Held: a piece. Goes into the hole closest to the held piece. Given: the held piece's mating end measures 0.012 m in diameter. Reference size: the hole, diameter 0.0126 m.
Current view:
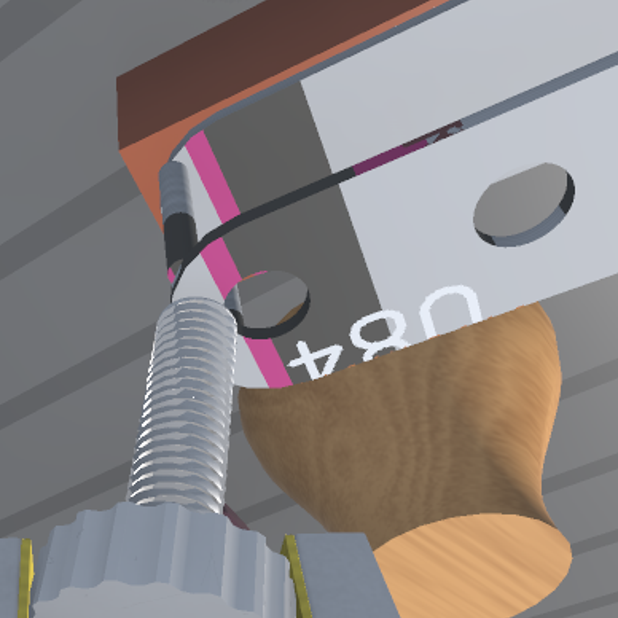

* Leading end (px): (197, 326)
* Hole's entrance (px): (266, 306)
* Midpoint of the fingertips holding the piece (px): (155, 561)
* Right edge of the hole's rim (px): (310, 297)
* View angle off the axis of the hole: 39°
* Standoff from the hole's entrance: 2.1 mm
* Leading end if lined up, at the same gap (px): (268, 315)
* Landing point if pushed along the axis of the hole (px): (196, 317)
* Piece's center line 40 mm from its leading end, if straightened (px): (225, 552)
